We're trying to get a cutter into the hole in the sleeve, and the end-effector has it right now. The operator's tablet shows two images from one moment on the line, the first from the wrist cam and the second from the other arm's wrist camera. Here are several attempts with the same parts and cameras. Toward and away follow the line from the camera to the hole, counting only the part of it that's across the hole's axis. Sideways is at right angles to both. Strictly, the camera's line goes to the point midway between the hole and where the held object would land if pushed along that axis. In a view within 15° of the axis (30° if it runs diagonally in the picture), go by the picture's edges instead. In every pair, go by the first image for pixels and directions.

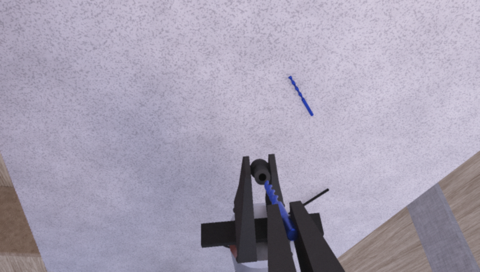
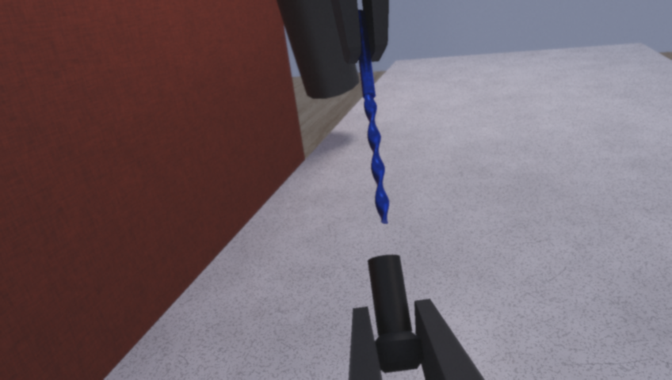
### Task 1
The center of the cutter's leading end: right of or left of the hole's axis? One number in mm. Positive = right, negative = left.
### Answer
1.5

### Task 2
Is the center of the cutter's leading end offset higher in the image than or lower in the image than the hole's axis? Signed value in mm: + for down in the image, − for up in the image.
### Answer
1.3

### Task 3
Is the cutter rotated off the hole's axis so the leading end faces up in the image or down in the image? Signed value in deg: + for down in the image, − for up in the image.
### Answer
0

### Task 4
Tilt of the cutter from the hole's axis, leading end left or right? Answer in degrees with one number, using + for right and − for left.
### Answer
-2
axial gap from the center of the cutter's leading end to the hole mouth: 8.2 mm

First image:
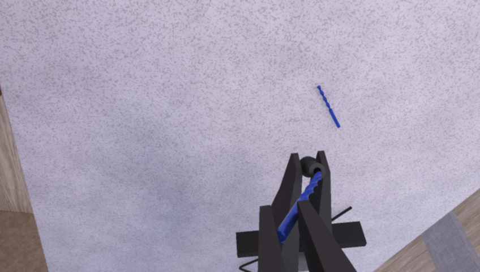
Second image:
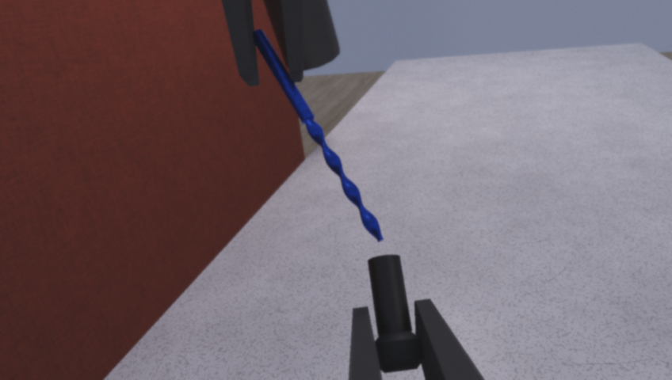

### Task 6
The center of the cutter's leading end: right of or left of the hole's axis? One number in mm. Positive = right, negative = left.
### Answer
0.1

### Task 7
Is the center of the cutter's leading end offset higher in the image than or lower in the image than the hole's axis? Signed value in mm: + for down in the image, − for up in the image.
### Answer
1.1

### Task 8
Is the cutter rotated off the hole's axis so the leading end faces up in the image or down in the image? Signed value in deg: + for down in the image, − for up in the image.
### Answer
-10

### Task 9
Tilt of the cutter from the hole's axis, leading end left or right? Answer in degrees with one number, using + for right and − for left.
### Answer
22
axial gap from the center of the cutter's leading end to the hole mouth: 3.9 mm

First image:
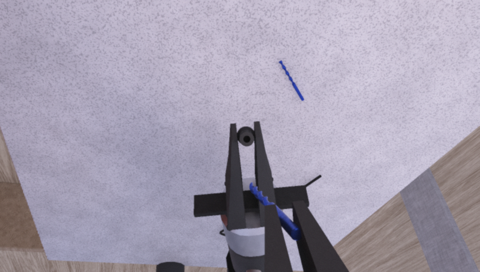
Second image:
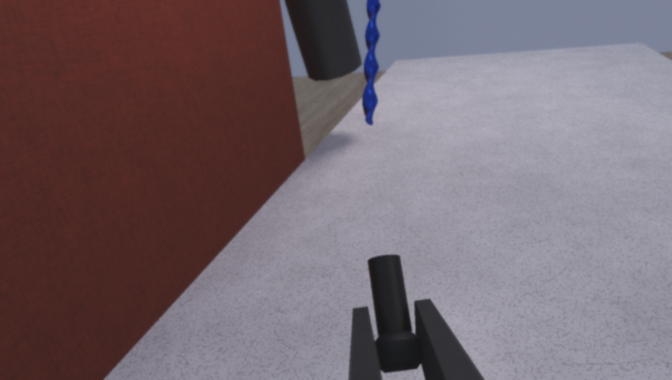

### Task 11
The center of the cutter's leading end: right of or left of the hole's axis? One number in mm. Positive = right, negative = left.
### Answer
1.3

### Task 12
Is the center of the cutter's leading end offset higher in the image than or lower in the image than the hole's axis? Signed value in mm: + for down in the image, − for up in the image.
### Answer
18.4

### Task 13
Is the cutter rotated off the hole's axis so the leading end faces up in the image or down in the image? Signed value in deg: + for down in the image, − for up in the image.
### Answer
1

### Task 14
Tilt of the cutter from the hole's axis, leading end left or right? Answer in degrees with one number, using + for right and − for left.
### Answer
-10
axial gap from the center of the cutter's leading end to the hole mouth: 25.4 mm

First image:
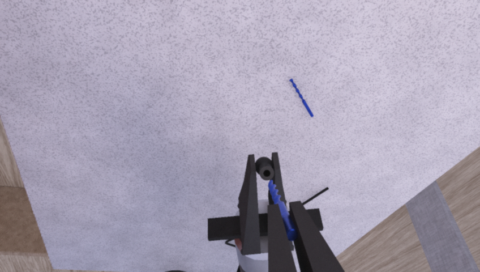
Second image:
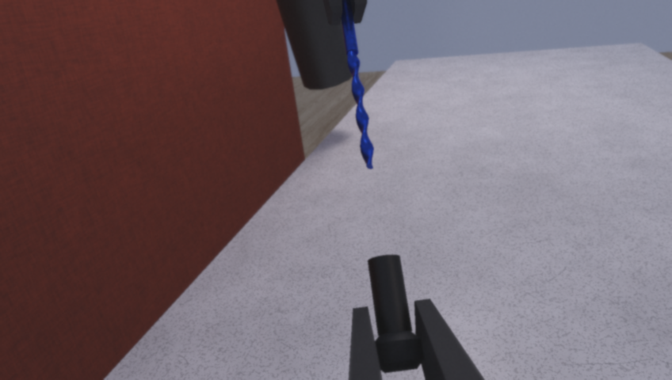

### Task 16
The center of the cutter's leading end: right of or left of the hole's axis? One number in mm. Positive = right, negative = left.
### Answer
0.0

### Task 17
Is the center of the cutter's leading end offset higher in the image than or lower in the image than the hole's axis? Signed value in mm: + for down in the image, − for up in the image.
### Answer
0.0

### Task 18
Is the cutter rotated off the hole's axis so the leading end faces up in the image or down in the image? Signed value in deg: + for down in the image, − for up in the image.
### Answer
0

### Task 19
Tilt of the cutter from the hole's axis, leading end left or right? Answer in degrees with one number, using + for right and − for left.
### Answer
0
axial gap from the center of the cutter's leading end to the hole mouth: 23.1 mm

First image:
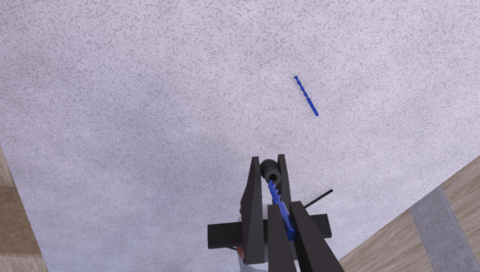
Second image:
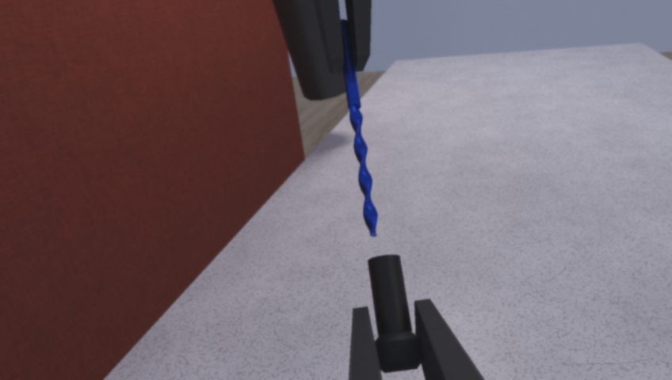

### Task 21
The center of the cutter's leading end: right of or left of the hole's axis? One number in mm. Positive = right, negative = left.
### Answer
-1.5

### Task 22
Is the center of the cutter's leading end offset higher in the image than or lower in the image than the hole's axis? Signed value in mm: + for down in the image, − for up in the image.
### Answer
1.5

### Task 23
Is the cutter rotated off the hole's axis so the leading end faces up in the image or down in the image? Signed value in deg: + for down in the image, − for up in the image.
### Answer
0

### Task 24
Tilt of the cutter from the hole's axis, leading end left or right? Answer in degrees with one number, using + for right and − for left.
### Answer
0
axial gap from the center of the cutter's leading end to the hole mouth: 5.4 mm

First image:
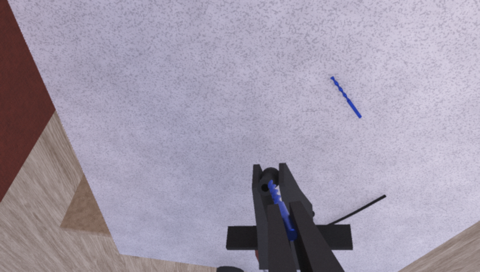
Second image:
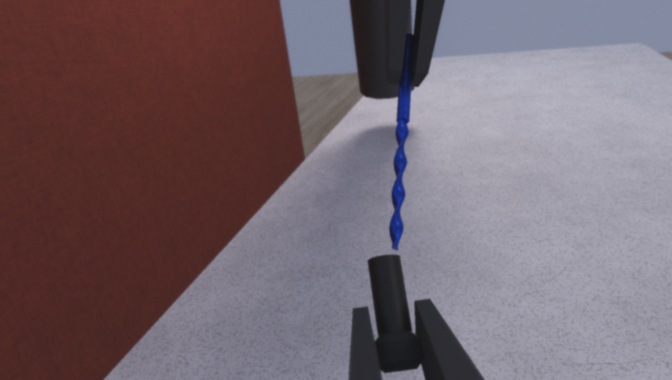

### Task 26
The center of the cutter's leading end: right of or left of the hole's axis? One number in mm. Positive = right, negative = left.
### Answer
1.4

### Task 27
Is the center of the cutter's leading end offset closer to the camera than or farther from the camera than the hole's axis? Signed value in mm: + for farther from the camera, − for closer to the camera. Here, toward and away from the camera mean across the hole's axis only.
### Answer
-3.8

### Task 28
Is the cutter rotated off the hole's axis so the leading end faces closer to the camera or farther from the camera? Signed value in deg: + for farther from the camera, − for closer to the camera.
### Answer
6

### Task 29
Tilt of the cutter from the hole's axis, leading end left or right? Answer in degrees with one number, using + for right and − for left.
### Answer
-11
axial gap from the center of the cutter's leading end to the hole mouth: 2.7 mm
